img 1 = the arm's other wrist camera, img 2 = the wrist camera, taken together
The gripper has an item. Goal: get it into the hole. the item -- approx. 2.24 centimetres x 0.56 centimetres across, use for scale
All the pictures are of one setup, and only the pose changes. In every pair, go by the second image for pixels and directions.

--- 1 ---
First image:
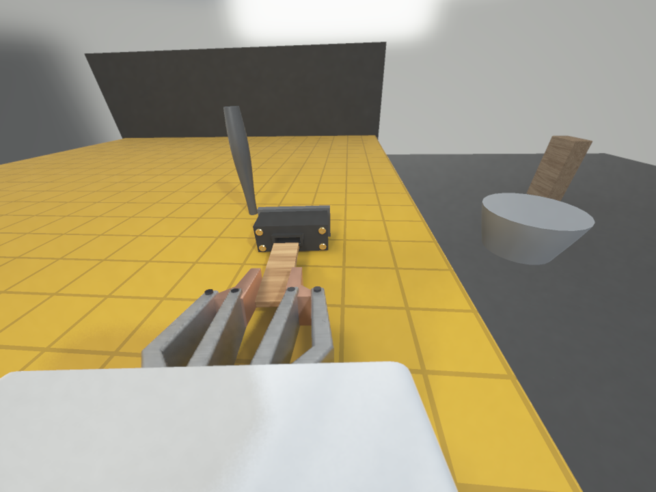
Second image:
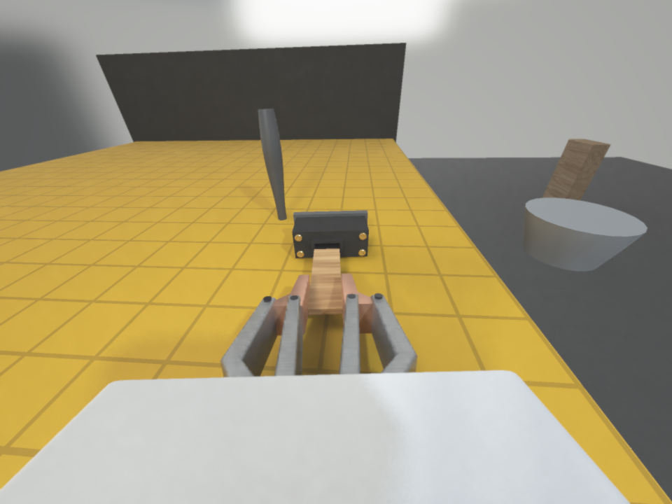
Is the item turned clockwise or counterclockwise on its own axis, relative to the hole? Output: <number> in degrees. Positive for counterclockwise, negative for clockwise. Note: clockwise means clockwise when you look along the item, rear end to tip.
0.0
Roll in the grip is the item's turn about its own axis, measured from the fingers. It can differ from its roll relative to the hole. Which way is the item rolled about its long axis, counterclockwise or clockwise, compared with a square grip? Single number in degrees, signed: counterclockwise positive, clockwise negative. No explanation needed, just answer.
0.0
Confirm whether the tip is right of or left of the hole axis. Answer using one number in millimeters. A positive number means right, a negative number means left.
0
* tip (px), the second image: x=327, y=251

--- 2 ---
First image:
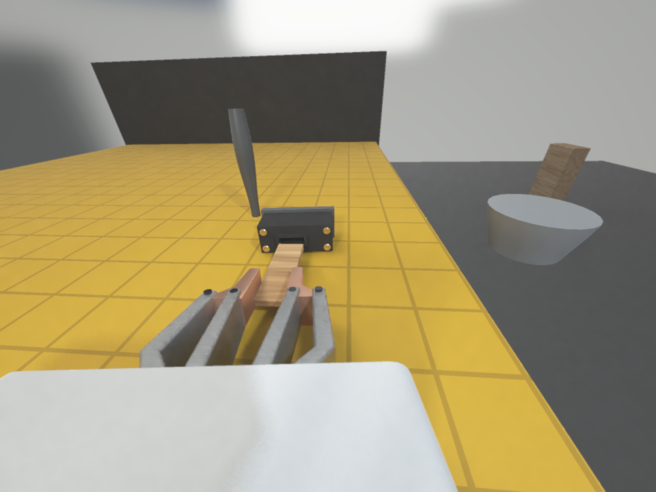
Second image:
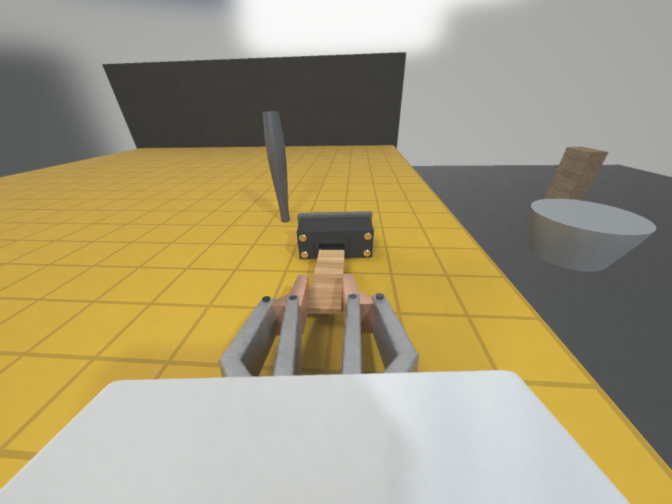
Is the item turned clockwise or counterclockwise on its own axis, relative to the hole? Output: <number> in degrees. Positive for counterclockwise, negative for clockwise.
-0.3
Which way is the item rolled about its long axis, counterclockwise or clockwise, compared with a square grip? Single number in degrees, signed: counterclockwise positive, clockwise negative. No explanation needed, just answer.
-0.2
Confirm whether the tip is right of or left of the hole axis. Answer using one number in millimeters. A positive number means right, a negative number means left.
0
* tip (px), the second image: x=331, y=252

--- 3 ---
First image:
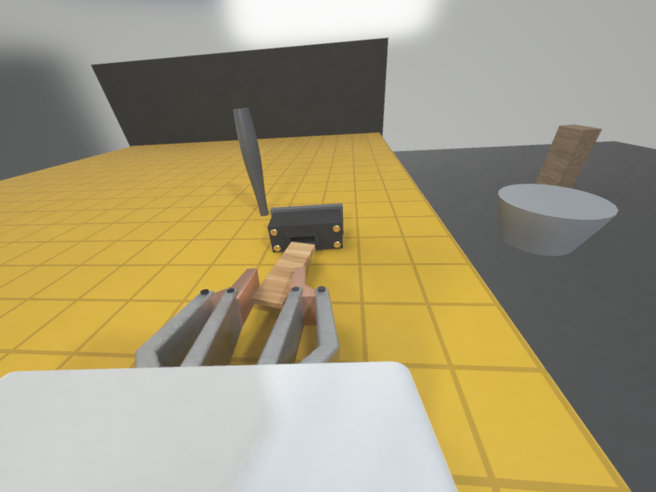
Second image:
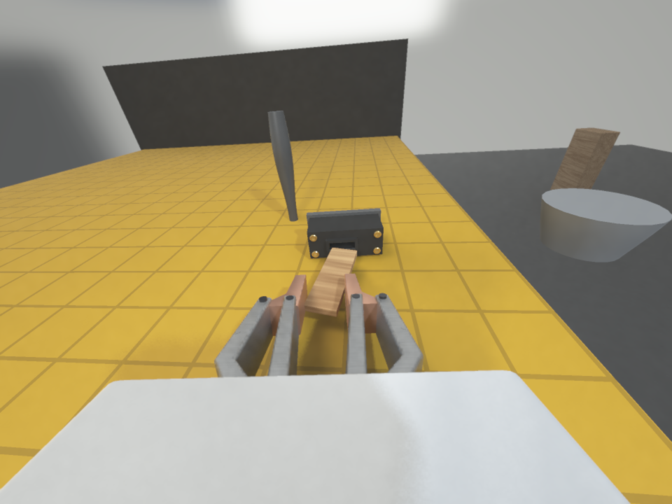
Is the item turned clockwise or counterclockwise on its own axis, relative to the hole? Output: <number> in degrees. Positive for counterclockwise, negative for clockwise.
-2.3
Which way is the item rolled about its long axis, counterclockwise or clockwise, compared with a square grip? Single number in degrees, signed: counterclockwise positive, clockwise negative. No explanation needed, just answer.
0.1
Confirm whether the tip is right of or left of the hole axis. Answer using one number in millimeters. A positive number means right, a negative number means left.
2
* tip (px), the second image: x=344, y=251
